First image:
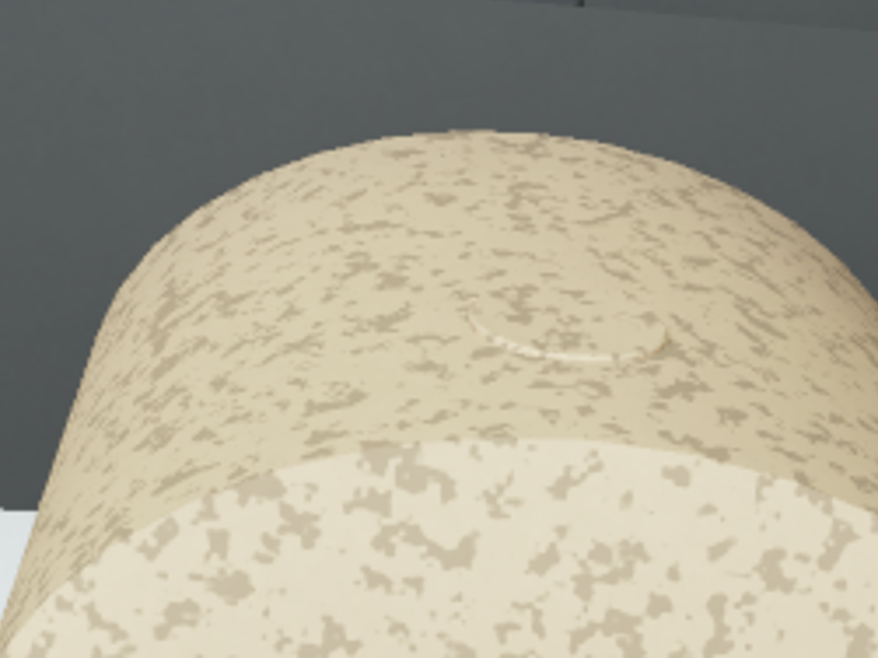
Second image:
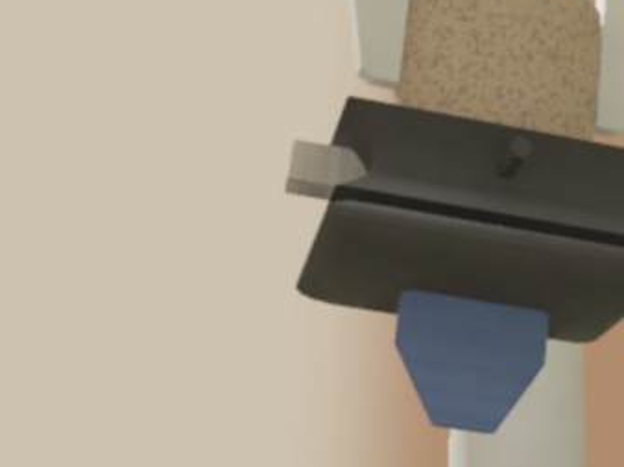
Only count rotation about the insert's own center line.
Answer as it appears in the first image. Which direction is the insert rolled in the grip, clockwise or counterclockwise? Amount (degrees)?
Clockwise, 3 degrees
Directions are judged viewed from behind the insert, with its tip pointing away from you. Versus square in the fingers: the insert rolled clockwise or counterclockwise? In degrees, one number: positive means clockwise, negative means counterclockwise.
3
